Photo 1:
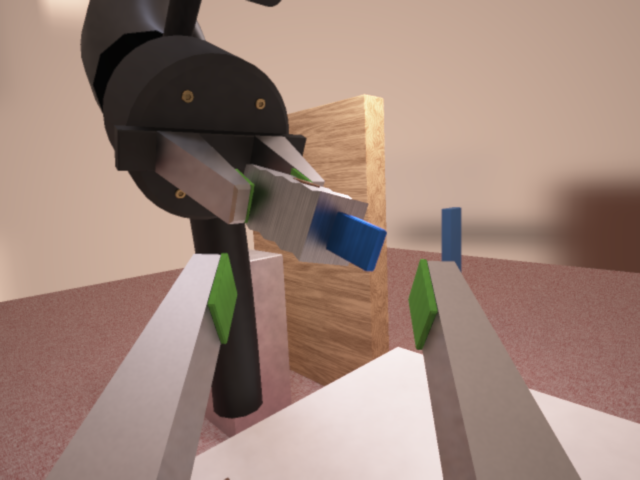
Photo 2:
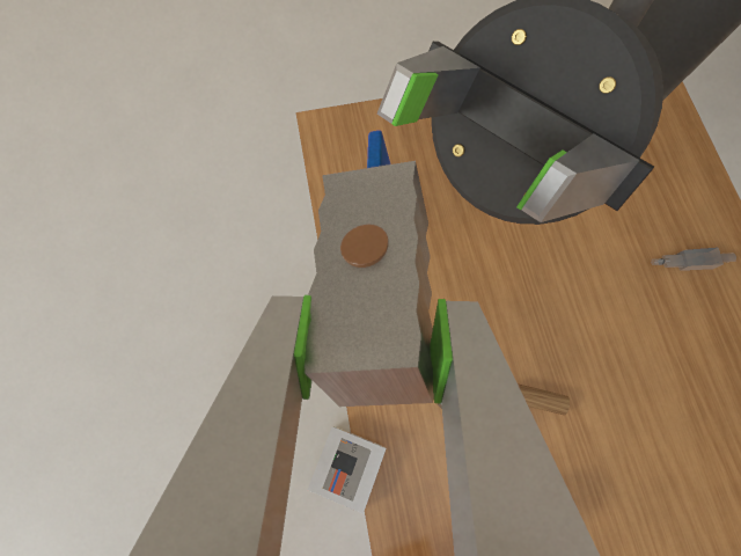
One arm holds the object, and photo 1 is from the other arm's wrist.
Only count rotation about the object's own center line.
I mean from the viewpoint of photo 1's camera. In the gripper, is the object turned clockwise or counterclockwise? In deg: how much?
14 degrees clockwise

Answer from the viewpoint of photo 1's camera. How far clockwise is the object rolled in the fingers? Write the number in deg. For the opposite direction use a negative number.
14

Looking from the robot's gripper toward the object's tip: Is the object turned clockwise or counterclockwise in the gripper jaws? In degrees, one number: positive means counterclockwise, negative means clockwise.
14

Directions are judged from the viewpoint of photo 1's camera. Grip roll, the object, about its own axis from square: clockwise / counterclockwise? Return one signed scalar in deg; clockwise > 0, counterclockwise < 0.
14

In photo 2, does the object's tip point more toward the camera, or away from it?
away
